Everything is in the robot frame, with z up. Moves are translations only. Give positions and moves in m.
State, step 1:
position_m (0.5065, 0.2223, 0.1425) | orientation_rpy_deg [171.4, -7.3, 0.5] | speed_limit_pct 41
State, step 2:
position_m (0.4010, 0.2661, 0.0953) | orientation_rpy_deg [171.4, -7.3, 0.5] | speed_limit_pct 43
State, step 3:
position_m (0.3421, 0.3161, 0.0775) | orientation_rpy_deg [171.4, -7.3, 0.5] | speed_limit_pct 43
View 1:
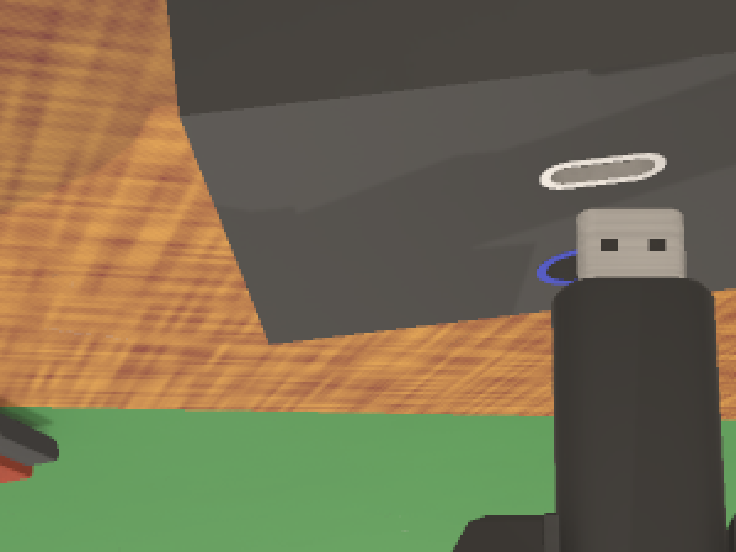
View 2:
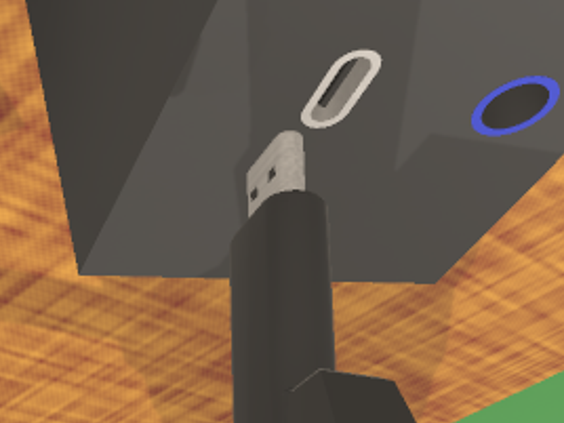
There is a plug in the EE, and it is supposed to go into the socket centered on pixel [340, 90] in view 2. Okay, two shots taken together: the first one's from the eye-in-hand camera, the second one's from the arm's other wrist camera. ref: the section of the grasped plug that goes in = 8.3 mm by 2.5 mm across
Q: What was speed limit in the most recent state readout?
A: 43%
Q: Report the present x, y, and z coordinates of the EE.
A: (0.3421, 0.3161, 0.0775)
